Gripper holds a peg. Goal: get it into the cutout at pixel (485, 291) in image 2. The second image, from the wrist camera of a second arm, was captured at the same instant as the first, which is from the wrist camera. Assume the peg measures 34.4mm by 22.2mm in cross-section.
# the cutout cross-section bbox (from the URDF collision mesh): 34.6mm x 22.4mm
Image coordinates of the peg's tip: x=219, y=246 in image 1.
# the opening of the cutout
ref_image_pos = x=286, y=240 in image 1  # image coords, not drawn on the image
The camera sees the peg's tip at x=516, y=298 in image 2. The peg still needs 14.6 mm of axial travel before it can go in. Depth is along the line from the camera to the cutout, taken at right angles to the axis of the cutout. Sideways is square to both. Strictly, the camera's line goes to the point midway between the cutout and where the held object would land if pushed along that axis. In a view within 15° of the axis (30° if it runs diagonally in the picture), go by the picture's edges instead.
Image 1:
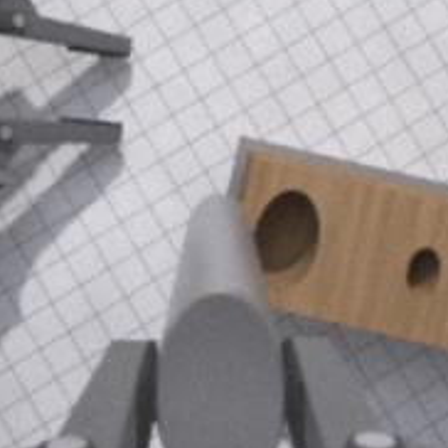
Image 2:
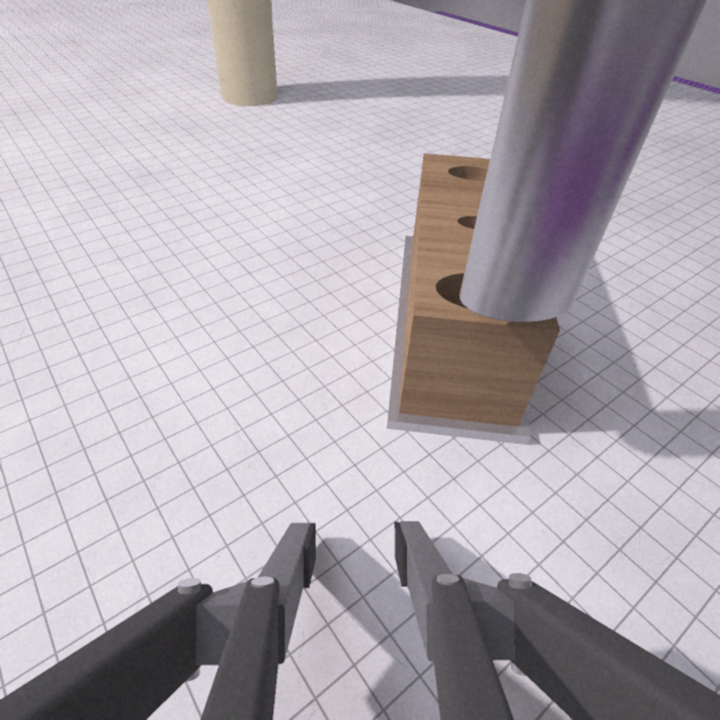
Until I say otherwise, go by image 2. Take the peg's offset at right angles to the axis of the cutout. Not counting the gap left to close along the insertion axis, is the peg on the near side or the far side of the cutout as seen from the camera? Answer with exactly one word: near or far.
near
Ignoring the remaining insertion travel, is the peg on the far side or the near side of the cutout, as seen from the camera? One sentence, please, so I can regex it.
It is on the near side.
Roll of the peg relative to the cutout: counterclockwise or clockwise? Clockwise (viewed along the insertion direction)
counterclockwise
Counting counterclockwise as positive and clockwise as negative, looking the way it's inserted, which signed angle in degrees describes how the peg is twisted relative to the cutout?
14°
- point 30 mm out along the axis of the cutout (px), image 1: x=293, y=256
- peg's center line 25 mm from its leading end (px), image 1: x=219, y=261
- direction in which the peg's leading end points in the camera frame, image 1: [-0.01, 0.05, 1.00]
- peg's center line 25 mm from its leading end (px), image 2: x=541, y=222
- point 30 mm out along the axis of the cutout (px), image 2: x=506, y=212
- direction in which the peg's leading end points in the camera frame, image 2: [-0.04, 0.70, 0.71]
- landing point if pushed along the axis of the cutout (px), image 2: x=504, y=335
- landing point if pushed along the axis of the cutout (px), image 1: x=218, y=238
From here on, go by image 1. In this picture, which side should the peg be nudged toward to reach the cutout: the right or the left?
It should be nudged toward the right.
